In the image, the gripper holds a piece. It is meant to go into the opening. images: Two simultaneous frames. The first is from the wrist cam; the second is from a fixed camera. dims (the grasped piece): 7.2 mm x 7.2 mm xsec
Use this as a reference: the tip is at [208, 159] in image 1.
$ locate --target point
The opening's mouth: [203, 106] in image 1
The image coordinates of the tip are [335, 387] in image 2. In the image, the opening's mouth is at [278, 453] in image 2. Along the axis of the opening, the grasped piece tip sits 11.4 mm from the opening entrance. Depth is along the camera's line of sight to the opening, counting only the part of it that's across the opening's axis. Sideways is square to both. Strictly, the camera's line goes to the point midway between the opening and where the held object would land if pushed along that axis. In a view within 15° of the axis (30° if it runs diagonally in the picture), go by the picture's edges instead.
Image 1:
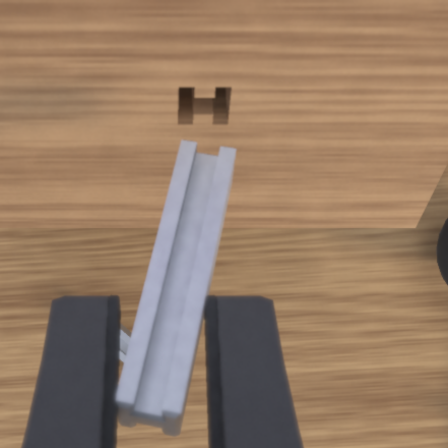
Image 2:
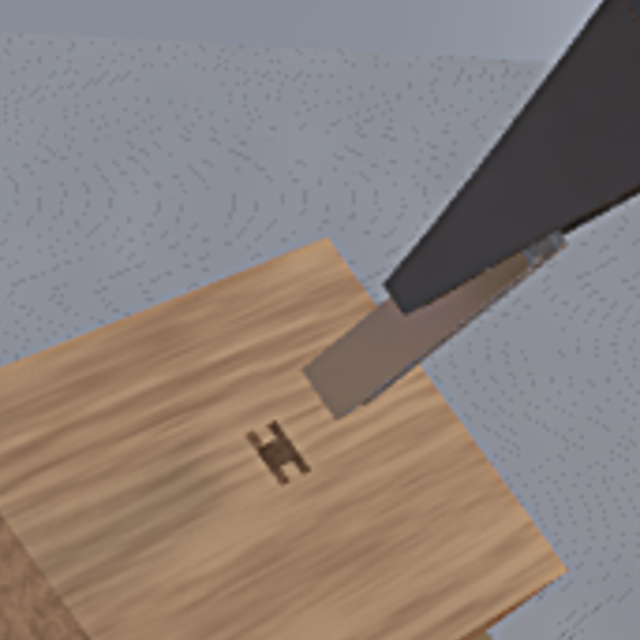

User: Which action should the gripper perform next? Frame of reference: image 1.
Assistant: Tilt the piece's back end 12° right, pivoting on its tip. Shift the piece 1.7 mm to the far side. Then push it straight in.
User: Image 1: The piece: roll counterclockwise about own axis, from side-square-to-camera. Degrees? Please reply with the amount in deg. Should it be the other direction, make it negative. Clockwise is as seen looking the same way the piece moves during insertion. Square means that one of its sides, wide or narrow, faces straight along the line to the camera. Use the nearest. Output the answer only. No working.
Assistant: 5
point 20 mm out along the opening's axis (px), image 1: [208, 219]
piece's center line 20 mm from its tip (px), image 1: [178, 287]
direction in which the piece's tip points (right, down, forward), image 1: [0.21, -0.86, 0.47]
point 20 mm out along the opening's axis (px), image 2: [394, 357]
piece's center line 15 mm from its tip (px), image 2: [411, 324]
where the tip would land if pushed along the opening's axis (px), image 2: [270, 440]
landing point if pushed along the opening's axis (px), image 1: [205, 97]
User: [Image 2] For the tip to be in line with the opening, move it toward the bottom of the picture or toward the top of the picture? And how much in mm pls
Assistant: 1.7 mm down
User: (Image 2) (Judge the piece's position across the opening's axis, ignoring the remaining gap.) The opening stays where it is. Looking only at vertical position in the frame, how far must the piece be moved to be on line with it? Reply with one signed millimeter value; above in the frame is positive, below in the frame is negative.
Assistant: -1.7 mm
